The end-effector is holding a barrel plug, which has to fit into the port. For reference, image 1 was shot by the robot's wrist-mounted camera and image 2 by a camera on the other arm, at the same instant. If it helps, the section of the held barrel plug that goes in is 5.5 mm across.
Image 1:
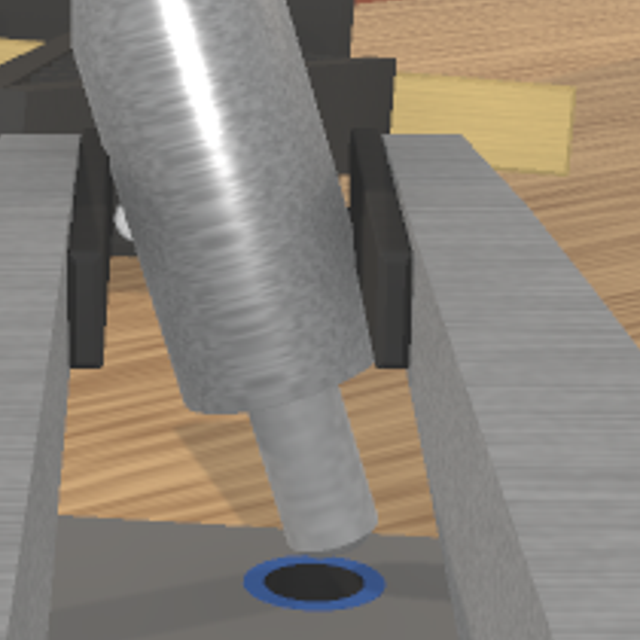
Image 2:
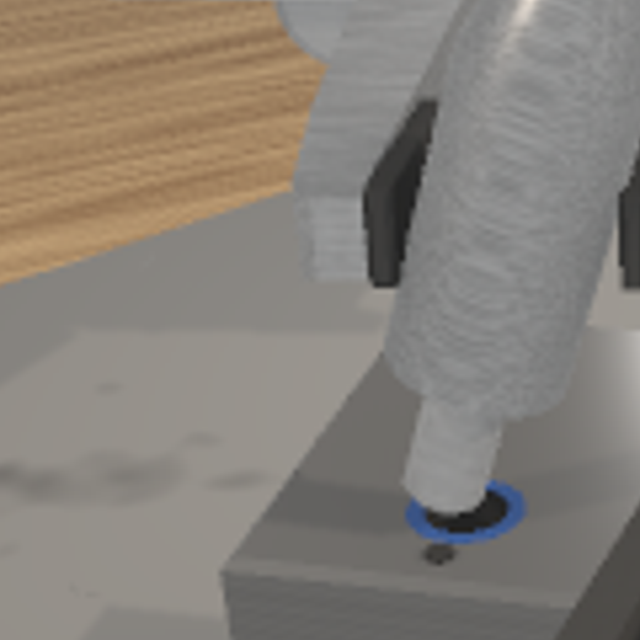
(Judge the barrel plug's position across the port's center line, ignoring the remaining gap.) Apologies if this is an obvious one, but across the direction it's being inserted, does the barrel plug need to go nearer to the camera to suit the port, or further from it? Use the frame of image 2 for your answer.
further
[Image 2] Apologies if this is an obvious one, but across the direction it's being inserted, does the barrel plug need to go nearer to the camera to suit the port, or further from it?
further
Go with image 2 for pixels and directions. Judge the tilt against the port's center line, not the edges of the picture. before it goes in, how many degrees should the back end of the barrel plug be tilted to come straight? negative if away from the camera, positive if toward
-4.3°
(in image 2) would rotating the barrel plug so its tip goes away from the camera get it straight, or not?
no
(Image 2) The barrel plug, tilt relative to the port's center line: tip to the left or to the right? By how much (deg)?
Left, 16.3°
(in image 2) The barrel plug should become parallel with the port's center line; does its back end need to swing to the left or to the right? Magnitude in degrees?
Left, 16.3°
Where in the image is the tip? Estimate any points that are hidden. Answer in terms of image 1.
(337, 543)
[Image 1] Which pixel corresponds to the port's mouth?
(314, 582)
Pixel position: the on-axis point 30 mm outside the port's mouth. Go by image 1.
(321, 77)
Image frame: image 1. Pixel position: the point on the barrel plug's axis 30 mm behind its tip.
(189, 60)
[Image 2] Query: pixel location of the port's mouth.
(466, 510)
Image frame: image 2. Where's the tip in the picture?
(441, 497)
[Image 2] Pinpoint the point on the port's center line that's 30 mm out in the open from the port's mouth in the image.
(430, 102)
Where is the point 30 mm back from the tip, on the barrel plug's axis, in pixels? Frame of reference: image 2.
(545, 106)
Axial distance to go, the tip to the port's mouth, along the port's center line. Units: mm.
2 mm
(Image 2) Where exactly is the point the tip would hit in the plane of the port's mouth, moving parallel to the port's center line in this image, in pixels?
(443, 520)
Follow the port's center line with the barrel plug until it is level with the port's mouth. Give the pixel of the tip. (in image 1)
(336, 574)
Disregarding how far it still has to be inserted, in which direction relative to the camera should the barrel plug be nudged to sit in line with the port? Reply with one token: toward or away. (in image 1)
toward
